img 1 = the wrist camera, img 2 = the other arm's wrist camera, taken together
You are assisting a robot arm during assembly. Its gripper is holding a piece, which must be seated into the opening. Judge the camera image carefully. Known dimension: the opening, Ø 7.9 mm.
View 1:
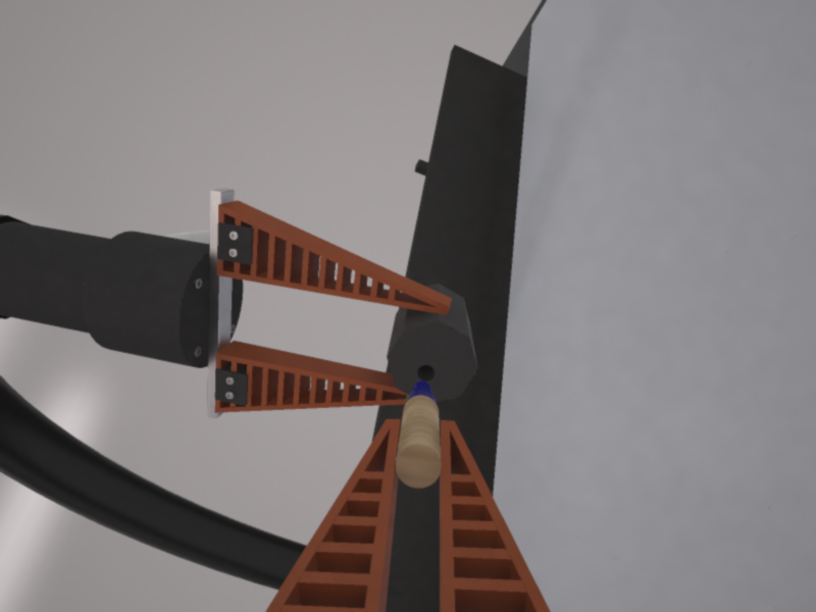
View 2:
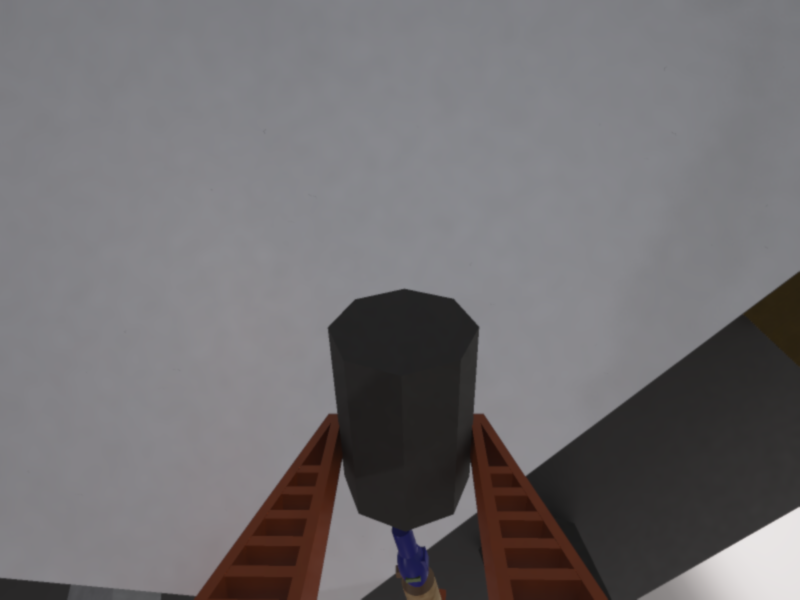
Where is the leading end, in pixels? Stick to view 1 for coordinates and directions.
(422, 389)
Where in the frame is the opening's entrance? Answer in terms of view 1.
(426, 373)
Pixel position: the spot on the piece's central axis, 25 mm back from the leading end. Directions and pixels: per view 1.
(421, 408)
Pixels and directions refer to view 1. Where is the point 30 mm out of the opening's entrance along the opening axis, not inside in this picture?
(424, 406)
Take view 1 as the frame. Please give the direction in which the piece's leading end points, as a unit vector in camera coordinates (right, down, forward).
[0.04, -0.13, 0.99]
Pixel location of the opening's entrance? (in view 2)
(391, 482)
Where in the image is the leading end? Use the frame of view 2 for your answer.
(401, 528)
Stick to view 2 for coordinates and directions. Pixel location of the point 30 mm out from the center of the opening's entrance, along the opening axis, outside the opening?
(394, 539)
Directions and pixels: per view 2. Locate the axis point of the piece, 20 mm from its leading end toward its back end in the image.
(412, 563)
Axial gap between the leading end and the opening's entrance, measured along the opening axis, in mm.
21 mm
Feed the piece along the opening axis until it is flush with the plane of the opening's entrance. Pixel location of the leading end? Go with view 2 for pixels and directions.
(399, 486)
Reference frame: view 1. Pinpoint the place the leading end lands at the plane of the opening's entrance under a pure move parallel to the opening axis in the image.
(423, 367)
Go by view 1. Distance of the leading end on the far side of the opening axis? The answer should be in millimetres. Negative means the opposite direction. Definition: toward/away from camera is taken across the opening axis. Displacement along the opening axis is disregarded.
-3
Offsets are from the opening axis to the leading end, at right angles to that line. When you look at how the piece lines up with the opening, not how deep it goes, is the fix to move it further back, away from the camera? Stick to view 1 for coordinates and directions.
Yes
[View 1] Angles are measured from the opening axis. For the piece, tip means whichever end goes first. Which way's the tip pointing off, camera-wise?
Away from the camera.
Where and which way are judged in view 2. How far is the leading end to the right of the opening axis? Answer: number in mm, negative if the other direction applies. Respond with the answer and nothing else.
+3
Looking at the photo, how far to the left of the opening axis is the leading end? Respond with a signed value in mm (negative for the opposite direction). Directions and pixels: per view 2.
-3
